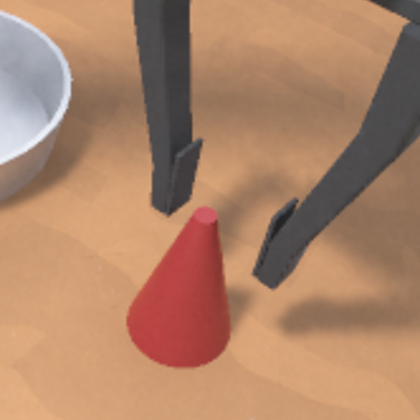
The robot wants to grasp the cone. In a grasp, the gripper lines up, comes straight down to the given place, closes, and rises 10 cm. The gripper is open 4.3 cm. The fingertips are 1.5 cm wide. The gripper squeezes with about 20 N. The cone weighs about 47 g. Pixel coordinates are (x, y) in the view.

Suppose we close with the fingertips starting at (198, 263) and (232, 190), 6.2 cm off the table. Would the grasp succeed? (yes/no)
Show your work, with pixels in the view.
Way in: clear.
The fingers overlap it by 1.0 cm from their tips.
Width at the pads: 1.4 cm
Once gripped, the pads press on it about 15° from head-on.
Weight: about 47 g
Center of mass: (185, 294), 0.2 cm horizontally from the middle of where it's gripped
The pads can hold that.
Answer: yes
